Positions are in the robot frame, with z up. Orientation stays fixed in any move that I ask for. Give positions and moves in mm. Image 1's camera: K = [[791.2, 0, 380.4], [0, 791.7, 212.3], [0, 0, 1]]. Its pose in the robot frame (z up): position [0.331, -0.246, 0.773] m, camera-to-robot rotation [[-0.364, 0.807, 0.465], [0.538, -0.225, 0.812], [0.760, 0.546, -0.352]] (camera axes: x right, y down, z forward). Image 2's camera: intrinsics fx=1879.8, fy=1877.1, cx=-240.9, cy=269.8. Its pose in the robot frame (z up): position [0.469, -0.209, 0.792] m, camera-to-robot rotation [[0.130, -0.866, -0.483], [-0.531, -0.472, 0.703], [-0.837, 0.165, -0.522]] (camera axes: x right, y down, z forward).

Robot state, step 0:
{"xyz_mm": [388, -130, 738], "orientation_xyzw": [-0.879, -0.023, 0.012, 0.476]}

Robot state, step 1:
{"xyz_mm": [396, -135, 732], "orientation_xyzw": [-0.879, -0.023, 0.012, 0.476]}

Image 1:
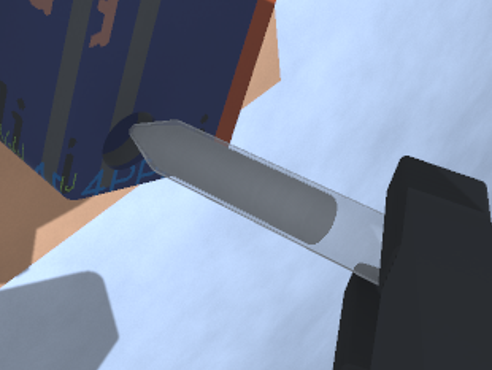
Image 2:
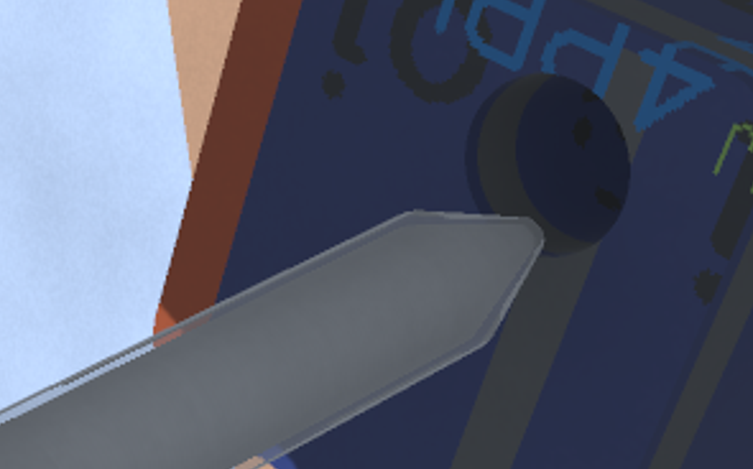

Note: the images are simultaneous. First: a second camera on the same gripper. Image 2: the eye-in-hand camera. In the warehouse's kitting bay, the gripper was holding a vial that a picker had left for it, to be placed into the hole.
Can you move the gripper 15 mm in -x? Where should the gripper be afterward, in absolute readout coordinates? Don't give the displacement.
[381, -135, 732]
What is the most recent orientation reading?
[-0.879, -0.023, 0.012, 0.476]
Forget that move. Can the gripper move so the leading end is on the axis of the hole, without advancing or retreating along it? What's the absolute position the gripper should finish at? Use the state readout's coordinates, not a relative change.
[400, -133, 732]
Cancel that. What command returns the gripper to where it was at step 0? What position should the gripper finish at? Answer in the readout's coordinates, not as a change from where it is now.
[388, -130, 738]
